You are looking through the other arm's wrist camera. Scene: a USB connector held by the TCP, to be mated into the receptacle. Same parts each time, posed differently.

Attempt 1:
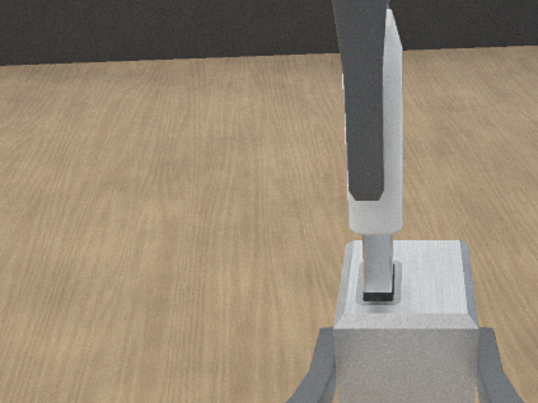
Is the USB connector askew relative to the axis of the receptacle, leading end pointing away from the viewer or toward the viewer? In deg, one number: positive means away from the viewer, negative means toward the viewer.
0
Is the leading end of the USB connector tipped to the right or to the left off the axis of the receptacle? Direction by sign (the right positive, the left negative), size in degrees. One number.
0
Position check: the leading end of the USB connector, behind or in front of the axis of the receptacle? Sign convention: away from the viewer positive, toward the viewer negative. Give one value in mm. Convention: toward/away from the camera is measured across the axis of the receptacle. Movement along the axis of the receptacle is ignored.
0.0
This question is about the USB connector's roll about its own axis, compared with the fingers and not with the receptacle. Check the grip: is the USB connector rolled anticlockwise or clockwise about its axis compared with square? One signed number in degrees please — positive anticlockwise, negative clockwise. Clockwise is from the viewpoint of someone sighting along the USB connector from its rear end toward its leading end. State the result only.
0
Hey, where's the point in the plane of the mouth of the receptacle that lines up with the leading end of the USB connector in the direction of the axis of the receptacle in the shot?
[379, 282]

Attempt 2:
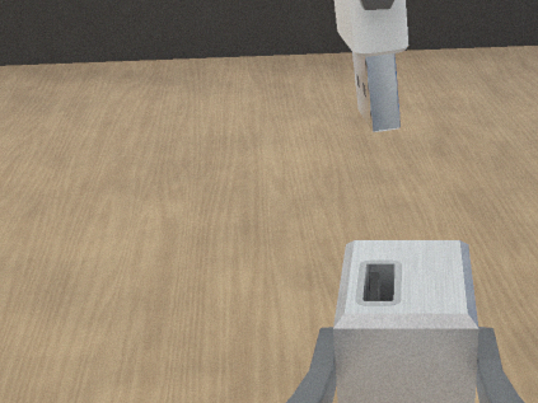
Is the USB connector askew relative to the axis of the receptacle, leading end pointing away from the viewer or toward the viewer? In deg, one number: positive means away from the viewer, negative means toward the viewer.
-1
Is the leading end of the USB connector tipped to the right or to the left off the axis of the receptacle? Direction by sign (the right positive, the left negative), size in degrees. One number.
4
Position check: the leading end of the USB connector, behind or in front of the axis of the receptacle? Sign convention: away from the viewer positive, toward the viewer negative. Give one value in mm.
5.2
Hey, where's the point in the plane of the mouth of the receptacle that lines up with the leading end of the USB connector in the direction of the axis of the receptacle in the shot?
[382, 266]

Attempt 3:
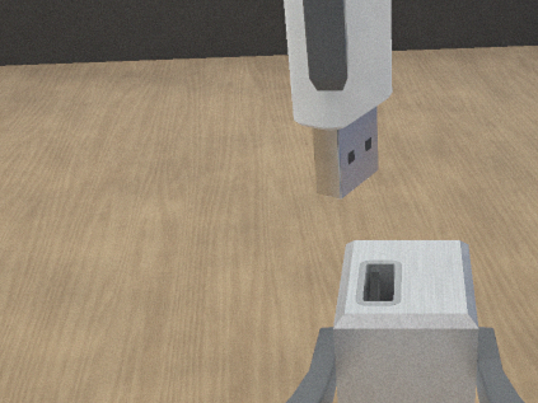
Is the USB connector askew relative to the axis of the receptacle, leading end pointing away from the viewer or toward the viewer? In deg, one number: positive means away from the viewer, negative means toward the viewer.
2
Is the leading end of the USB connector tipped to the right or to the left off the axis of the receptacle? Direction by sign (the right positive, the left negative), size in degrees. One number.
0
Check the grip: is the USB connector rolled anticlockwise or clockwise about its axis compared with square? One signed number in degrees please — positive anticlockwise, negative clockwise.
-26
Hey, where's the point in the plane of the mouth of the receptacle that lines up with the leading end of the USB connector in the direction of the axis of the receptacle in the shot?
[353, 282]
